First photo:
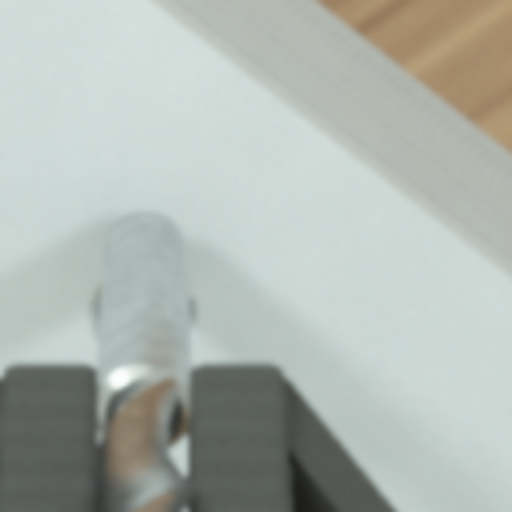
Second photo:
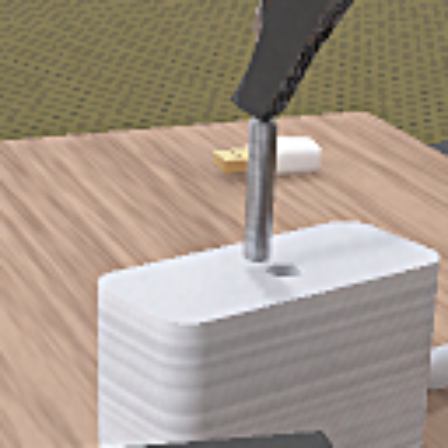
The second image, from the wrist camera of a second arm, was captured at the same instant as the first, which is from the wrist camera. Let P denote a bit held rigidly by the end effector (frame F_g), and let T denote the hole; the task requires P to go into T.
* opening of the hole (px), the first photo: (143, 317)
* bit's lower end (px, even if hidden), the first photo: (145, 246)
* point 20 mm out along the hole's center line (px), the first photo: (128, 433)
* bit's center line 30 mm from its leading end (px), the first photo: (144, 424)
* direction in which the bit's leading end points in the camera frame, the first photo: [0.00, -0.33, 0.95]
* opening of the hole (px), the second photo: (284, 270)
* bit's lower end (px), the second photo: (256, 258)
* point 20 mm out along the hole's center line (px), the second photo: (289, 174)
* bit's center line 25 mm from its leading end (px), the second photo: (263, 137)
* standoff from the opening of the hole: 1.7 mm
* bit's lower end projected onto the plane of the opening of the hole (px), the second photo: (256, 267)
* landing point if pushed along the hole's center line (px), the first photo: (146, 238)

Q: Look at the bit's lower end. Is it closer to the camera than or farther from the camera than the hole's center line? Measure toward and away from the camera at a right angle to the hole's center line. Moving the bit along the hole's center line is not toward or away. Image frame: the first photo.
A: closer

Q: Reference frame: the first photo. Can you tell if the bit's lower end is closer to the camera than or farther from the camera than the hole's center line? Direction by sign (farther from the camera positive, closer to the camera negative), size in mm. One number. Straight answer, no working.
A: -6.0

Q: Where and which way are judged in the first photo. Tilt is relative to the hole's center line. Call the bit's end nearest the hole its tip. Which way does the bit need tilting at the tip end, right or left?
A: Right

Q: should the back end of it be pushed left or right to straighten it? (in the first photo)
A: left

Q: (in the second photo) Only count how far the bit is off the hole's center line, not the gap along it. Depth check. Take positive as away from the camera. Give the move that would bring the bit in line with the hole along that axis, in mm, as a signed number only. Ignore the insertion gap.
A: -1.5
